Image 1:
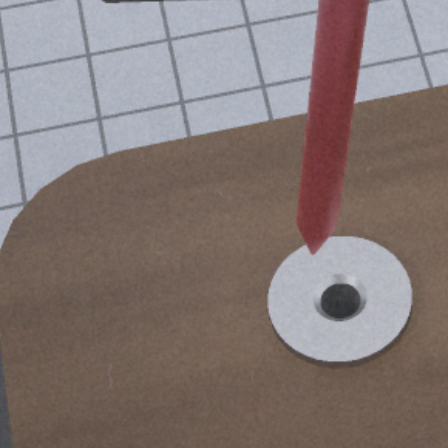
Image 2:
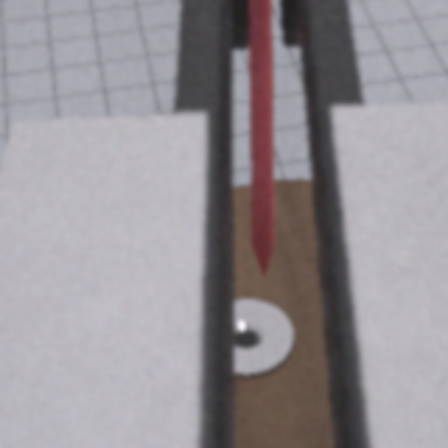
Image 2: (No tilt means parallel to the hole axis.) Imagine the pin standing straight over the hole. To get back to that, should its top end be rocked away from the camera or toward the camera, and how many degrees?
Toward the camera, 8 degrees.
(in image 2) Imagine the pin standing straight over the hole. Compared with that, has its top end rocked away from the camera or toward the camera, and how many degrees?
Away from the camera, 8 degrees.
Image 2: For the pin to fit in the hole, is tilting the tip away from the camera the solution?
Yes
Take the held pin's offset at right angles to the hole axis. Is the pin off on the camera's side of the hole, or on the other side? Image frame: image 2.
the camera's side
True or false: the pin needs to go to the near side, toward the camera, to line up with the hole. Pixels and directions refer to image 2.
False
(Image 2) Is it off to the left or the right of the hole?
right
